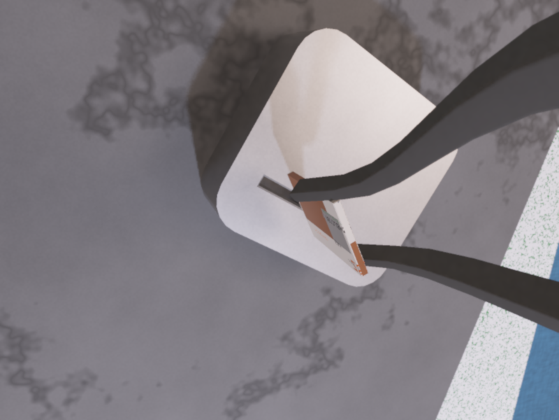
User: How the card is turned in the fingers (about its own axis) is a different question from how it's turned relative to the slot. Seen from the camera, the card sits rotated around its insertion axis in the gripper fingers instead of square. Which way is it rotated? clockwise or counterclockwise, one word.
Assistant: clockwise

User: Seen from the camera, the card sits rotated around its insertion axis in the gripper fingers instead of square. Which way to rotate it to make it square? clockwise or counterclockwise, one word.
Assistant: counterclockwise

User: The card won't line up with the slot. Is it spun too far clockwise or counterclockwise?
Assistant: It's spun 34° too far clockwise.

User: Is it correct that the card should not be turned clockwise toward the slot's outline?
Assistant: Yes
